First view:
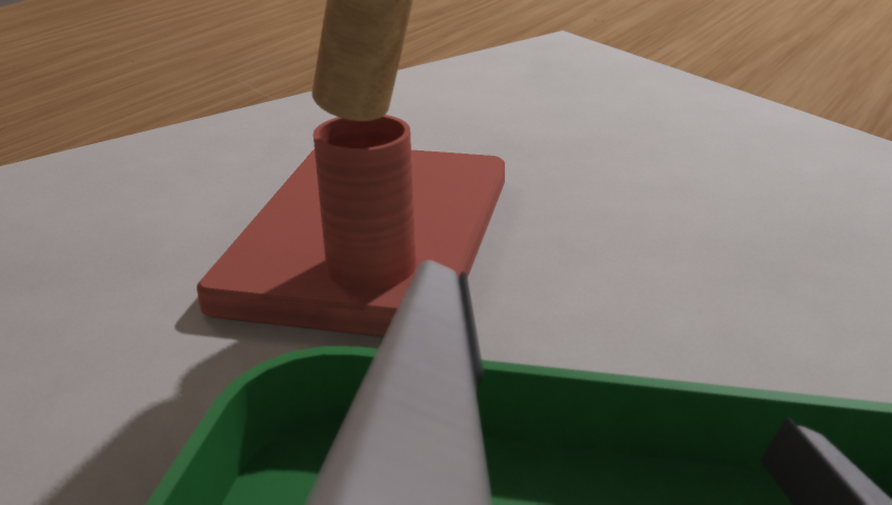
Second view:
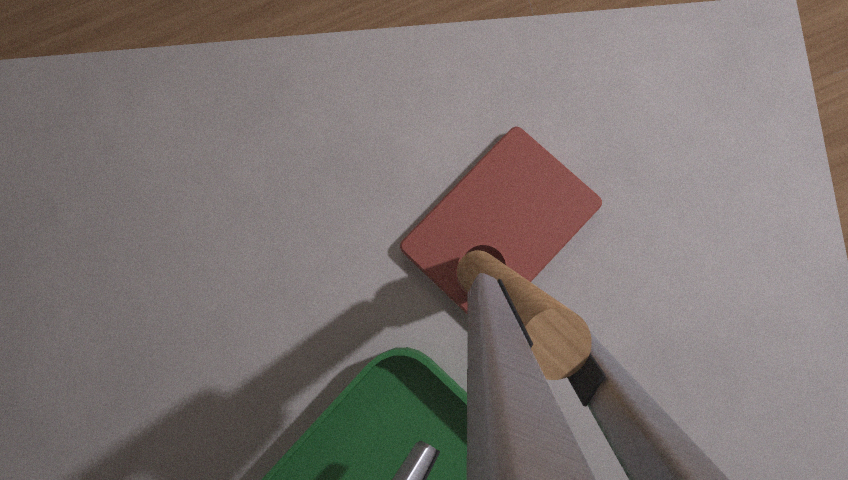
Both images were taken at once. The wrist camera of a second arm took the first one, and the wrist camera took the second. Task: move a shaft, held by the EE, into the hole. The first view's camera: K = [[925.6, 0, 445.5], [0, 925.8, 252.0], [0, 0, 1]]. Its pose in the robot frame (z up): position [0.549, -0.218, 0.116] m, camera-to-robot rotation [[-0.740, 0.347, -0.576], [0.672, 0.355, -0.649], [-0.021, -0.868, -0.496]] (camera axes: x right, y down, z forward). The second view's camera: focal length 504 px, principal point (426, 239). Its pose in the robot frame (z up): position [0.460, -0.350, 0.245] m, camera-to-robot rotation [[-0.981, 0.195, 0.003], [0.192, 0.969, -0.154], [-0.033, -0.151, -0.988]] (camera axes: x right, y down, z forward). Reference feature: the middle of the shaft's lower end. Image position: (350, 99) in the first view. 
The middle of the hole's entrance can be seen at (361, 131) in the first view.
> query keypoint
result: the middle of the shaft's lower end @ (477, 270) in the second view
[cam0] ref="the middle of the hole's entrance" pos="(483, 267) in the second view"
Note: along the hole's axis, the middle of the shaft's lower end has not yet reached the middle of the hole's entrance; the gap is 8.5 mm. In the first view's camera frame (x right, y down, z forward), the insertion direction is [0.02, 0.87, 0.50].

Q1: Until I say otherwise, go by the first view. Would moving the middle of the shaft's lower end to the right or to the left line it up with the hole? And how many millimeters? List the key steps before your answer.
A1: Tip at (350, 99), hole at (361, 131)
Gap along the axis ≈ 8.5 mm
Pushed straight in, it lands at (353, 137)
Its miss has a component of 8.5 px to the left
Scale that way ≈ 4.77 px/mm
Offset = 8.5 / 4.77 = 1.8 mm
So: 1.8 mm right

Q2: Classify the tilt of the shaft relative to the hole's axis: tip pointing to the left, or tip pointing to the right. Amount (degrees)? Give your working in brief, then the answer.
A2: Tip at (350, 99)
20 mm back along its center line: (368, 9)
If it were straight, that would be at (343, 0)
The difference has a component of 23.8 px to the right
At about 5.23 px/mm, that's 23.8 / 5.23 = 4.6 mm
Its upper end leans asin(4.6 / 20) = 13° that way, so its tip points to the left
So: 13 deg left

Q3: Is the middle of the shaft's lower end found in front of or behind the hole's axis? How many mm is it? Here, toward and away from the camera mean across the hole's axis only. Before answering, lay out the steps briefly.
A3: Tip at (350, 99), hole at (361, 131)
Gap along the axis ≈ 8.5 mm
Pushed straight in, it lands at (353, 137)
Its miss has a component of 6.0 px toward the viewer
Scale that way ≈ 1.82 px/mm
Offset = 6.0 / 1.82 = 3.3 mm
So: 3.3 mm in front

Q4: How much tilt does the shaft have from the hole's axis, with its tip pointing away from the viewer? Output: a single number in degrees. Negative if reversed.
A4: +11

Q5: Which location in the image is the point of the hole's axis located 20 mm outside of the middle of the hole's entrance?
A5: (355, 38)

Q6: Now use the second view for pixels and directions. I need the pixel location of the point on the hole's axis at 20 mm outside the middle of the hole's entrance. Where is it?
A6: (487, 261)

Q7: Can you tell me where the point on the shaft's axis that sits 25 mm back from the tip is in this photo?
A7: (491, 284)

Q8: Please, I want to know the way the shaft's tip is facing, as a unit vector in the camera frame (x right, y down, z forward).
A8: [-0.09, -0.12, 0.99]

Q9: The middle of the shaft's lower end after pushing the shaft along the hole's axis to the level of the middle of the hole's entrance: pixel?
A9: (476, 272)

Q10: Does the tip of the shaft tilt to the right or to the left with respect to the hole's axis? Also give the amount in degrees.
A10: 7 deg left

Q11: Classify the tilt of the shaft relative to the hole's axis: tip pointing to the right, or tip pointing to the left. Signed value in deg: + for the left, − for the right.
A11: +7

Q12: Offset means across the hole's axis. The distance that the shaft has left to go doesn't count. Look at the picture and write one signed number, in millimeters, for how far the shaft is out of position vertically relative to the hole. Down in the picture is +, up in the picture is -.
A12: +2.3 mm

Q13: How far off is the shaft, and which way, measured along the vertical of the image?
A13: 2.3 mm toward the bottom
